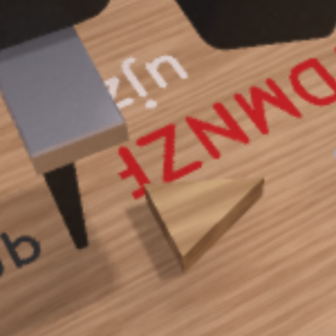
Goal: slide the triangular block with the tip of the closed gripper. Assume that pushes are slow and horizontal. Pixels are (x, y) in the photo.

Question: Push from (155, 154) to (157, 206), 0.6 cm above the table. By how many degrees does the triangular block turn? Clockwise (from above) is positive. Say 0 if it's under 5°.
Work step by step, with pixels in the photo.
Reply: In the photo, it goes mostly down.
The center of mass is at (197, 214).
The push's line passes left of the center of mass.
Pushing down, left of the center of mass, turns it counterclockwise.
Answer: -27
